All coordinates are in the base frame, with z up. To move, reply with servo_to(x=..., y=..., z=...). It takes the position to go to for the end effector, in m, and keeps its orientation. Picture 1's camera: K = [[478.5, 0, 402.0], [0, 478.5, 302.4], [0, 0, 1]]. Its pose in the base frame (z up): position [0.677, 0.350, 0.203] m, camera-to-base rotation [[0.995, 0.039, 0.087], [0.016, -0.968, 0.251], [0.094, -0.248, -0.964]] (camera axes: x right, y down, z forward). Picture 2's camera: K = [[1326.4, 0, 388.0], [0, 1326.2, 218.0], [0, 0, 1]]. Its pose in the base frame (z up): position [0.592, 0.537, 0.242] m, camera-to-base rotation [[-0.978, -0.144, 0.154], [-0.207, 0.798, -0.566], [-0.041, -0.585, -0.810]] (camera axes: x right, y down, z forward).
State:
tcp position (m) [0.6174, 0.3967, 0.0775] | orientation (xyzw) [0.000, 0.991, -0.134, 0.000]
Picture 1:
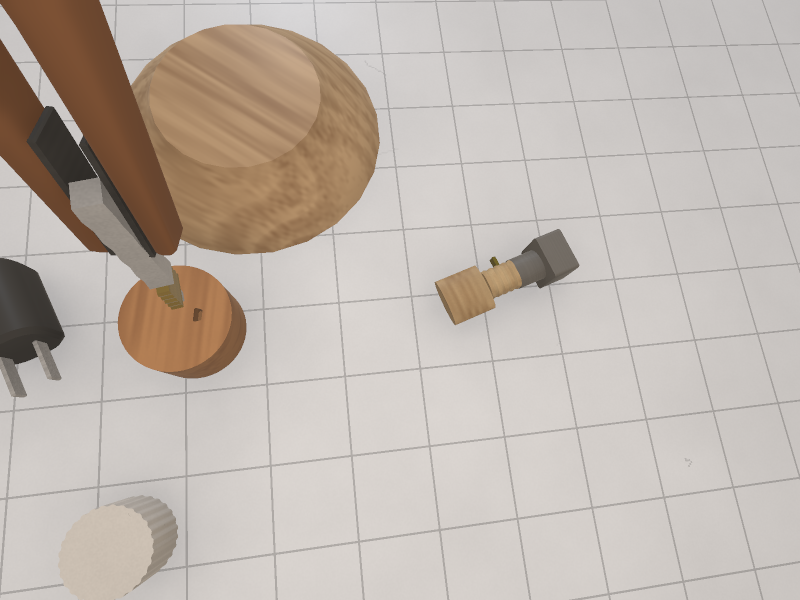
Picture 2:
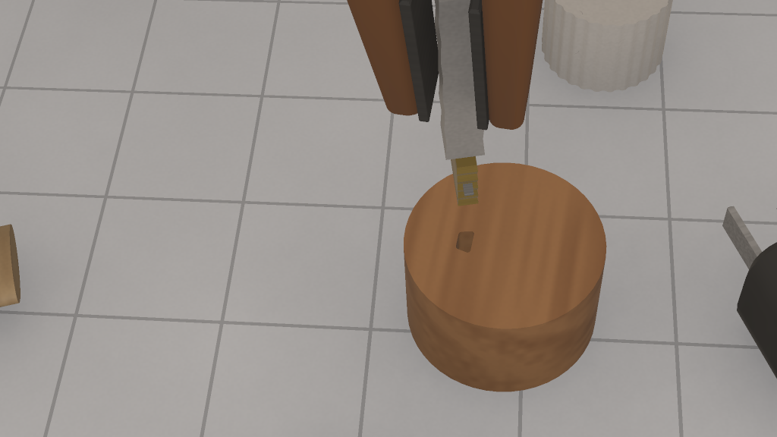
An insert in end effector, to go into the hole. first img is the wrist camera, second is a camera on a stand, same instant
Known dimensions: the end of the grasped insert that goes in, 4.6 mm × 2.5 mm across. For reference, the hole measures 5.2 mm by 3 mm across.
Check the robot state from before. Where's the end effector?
[0.6174, 0.3967, 0.0775]

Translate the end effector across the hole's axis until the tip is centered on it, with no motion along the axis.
servo_to(x=0.6175, y=0.3951, z=0.0775)

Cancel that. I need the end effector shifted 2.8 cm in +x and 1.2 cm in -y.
servo_to(x=0.6454, y=0.3847, z=0.0775)
